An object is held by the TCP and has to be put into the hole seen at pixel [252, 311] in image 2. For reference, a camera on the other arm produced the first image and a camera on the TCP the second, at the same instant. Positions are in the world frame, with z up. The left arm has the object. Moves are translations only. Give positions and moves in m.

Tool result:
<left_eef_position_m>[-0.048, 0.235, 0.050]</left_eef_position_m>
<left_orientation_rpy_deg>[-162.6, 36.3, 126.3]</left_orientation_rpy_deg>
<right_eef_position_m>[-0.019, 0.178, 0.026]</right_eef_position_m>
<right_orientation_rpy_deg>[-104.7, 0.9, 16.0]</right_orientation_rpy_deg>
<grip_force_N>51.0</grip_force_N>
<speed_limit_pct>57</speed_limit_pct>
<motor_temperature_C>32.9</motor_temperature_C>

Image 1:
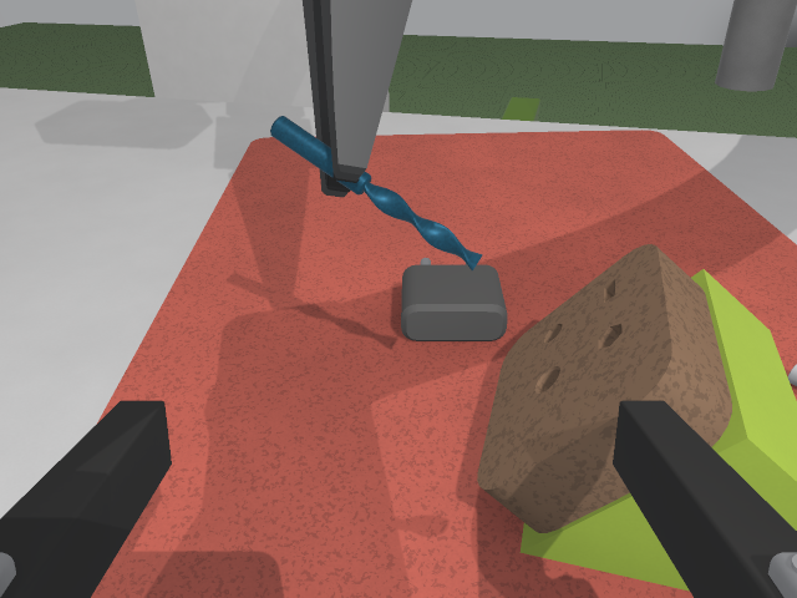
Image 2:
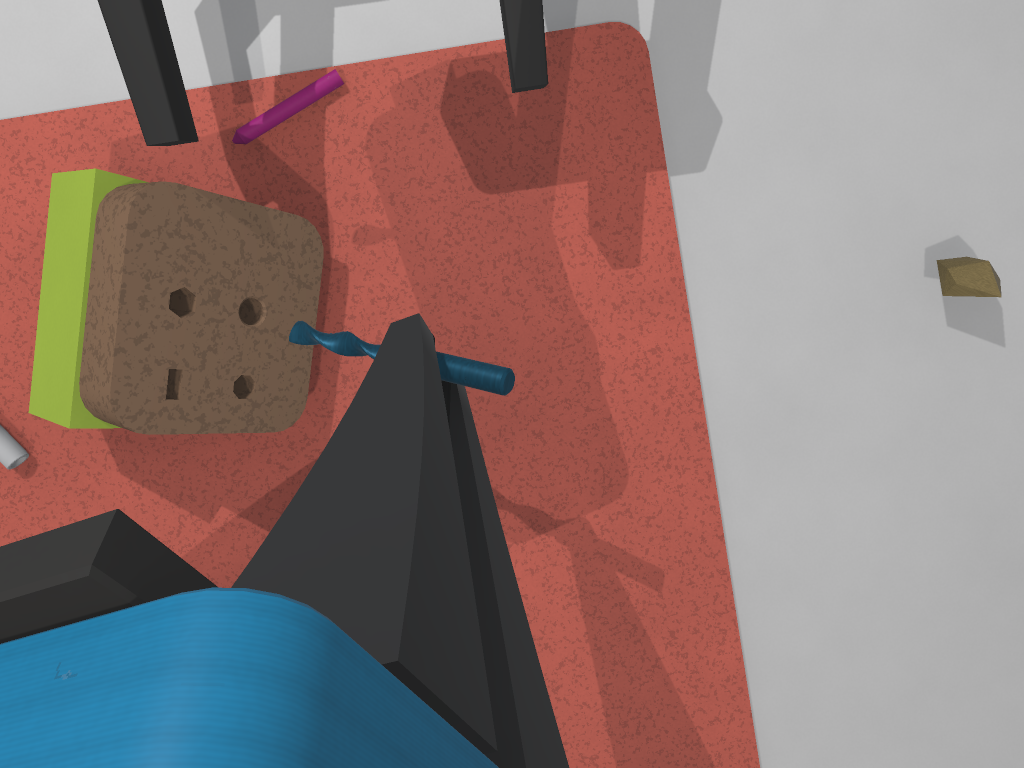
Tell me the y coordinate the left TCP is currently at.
0.235
